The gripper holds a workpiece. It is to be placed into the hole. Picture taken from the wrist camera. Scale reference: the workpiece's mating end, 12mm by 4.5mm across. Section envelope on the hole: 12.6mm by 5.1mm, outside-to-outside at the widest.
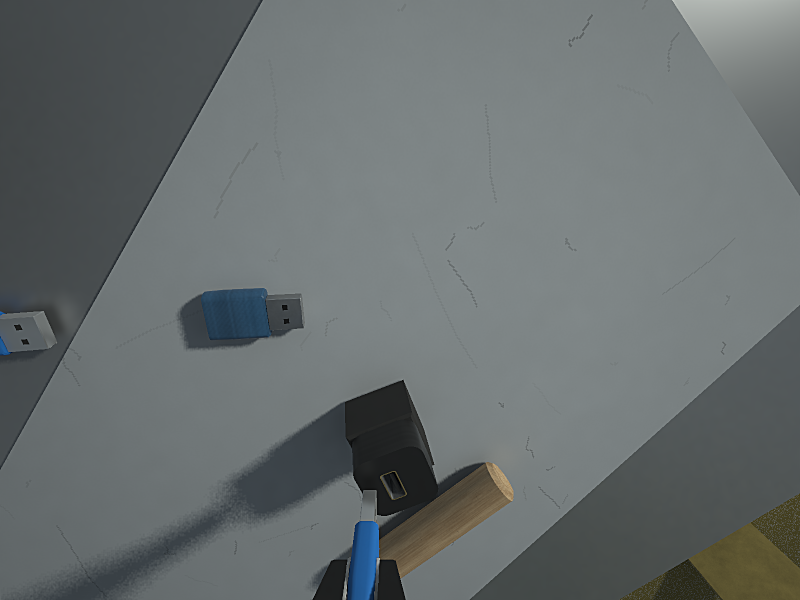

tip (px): (370, 502)
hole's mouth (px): (393, 485)
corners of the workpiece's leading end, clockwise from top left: (363, 489), (376, 489), (377, 515), (364, 515)
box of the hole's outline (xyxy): [380, 471, 406, 499]
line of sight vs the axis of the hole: 50°
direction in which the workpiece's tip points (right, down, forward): [0.00, -0.35, 0.94]
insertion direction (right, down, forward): [-0.15, -0.39, 0.91]
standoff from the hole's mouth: 3.3 mm
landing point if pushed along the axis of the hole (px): (369, 494)
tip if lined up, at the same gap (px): (395, 493)

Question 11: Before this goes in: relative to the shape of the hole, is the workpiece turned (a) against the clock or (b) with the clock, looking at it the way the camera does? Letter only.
b

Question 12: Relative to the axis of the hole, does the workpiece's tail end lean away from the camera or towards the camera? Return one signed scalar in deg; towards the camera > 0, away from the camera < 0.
3

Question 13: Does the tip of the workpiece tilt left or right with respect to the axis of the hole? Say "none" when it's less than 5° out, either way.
right

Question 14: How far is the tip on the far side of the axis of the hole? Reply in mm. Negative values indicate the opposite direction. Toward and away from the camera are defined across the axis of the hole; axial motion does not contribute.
2.2

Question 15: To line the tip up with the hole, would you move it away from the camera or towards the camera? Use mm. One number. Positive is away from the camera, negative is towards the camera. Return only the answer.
-2.2

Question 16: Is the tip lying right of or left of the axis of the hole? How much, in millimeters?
8.6 mm left

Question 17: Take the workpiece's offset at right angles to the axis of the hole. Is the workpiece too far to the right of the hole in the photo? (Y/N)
N
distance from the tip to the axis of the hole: 8.9 mm
